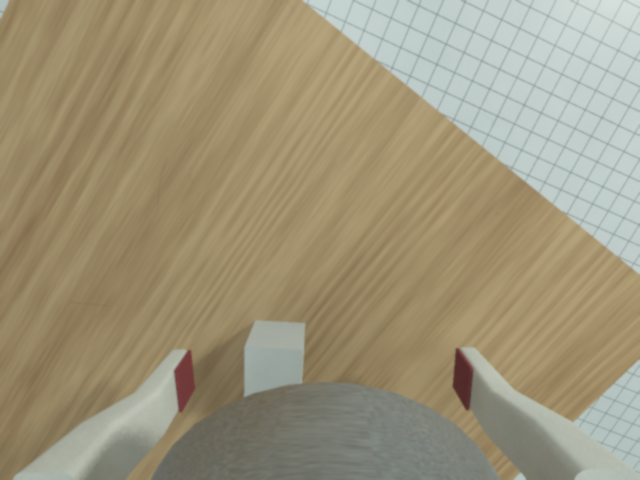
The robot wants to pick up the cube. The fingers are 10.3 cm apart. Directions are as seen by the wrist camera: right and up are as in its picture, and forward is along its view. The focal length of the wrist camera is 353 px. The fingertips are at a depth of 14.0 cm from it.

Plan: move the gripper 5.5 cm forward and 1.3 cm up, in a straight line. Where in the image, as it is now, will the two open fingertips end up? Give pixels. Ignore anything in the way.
(229, 309) and (416, 307)

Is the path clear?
No

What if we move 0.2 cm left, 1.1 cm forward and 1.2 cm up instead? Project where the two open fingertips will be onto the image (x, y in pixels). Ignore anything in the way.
(196, 331) and (438, 329)

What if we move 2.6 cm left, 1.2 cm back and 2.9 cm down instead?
(108, 462) and (393, 461)

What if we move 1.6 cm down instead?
(193, 409) and (453, 407)

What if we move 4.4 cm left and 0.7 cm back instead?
(70, 376) and (344, 374)
